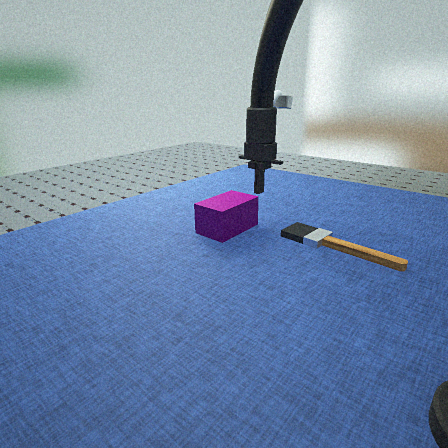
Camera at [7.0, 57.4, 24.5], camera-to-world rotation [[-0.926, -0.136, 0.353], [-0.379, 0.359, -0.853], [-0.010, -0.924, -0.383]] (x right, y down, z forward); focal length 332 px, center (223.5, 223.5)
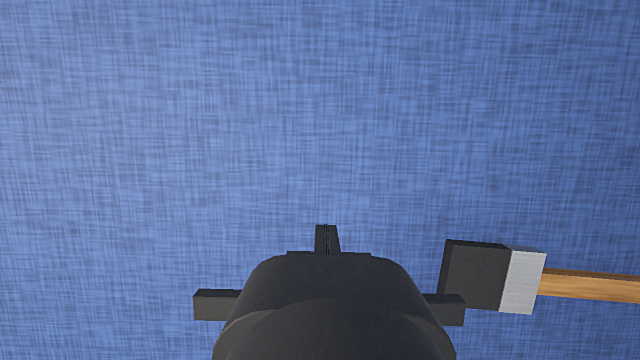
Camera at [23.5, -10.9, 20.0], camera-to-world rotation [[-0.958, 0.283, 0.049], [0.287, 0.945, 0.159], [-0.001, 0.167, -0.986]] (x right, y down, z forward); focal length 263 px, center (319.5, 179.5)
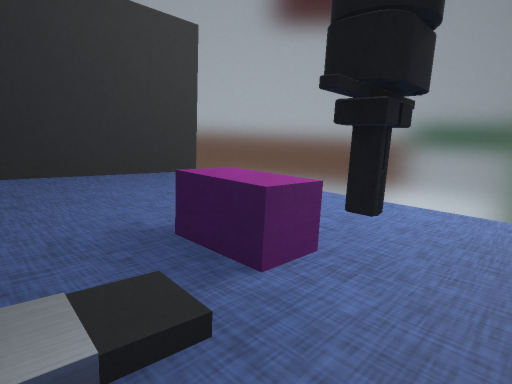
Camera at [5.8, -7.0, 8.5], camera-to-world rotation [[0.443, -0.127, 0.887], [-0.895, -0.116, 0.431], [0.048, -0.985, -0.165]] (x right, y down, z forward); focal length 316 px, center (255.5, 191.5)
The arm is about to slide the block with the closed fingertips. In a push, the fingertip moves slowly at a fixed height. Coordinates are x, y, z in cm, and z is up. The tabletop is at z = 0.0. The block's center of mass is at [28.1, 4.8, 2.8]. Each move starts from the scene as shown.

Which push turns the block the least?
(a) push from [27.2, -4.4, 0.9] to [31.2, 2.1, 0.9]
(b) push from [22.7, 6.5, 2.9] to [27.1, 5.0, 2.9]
(b)

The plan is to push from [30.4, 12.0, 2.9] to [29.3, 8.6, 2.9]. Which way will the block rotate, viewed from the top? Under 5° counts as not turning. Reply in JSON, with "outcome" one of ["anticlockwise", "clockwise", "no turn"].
{"outcome": "no turn"}

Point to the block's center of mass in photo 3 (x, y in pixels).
[244, 209]

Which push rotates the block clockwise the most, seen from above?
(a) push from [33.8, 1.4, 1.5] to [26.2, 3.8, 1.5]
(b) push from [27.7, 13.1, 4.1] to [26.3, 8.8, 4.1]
(a)

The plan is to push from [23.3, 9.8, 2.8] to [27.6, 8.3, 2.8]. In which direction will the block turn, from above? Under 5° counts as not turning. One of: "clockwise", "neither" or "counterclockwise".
clockwise

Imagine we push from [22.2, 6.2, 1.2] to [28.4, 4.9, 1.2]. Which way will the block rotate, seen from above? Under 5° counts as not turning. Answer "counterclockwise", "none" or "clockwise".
none

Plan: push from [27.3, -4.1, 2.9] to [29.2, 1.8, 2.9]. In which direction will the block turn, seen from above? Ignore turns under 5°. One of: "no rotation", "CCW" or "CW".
CCW

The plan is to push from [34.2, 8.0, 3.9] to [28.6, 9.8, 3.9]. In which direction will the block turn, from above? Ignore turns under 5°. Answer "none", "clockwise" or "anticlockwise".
anticlockwise
